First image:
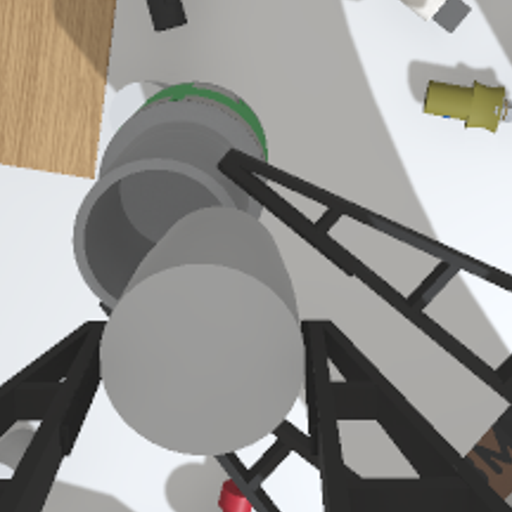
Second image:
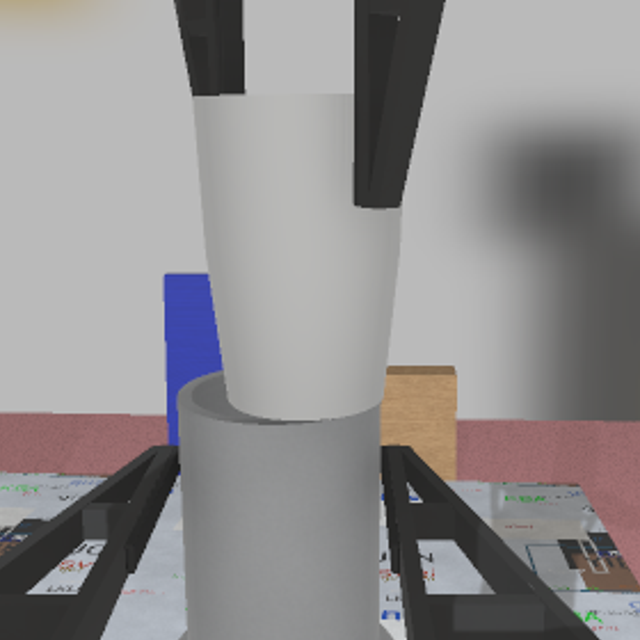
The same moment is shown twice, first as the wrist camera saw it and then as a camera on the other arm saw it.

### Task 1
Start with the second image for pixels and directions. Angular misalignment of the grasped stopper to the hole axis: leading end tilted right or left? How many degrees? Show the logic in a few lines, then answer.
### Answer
Leading end at [306, 394]
30 mm back along its center line: [302, 201]
If it were straight, that would be at [304, 201]
The difference has a component of 2.1 px left
At about 6.75 px/mm, that's 2.1 / 6.75 = 0.3 mm
Its back end leans asin(0.3 / 30) = 1° that way, so its leading end points right
Final answer: Right, 1 degree
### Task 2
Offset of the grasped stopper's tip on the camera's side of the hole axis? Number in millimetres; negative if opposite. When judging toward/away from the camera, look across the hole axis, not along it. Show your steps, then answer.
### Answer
The second image: leading end at [306, 394], hole at [280, 391]
The first image: leading end at [219, 265], hole at [158, 242]
Let g be the gap along the axis, d the offset away from the second image's camera, and s the offset to the right in the second image
s ≈ 4.2 mm
In the second image it looks -0.6 mm out along the axis: 0.96 g + 0.3 d = -0.6
In the first image it looks 12.7 mm across the axis (right is positive): -0.97 d + 0.24 s = 12.7
Solving: g = 3.1 mm, d = -12.1 mm
Final answer: 12.1
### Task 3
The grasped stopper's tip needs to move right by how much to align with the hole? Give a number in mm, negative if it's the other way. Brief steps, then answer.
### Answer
Leading end at [306, 394], hole at [280, 391]
Gap along the axis ≈ 3.1 mm
Pushed straight in, it lands at [306, 413]
Its miss has a component of 26.1 px right
Scale that way ≈ 6.15 px/mm
Offset = 26.1 / 6.15 = 4.2 mm
Final answer: -4.2
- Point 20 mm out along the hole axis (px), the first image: [145, 274]
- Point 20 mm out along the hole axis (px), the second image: [278, 274]
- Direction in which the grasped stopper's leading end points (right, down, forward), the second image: [0.01, 0.97, 0.23]
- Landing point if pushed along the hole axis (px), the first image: [220, 260]
